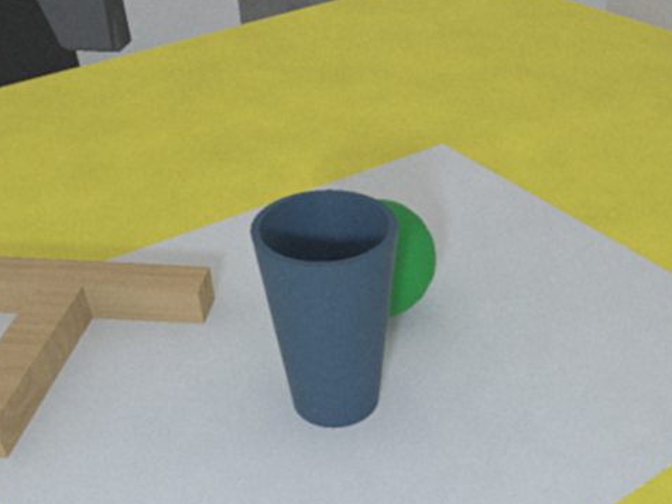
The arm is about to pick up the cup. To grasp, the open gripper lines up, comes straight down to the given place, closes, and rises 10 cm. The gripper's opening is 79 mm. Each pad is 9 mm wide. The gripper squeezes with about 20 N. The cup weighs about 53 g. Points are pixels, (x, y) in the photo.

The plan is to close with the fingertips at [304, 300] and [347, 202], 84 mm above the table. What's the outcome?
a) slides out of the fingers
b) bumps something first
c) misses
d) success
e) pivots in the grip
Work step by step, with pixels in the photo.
Way in: clear.
The fingers overlap it by 15 mm from their tips.
Width at the pads: 60 mm
Once gripped, the pads press on it head-on.
Weight: about 53 g
Center of mass: [330, 320], 1 mm horizontally from the middle of where it's gripped
The pads can hold that.
Answer: d
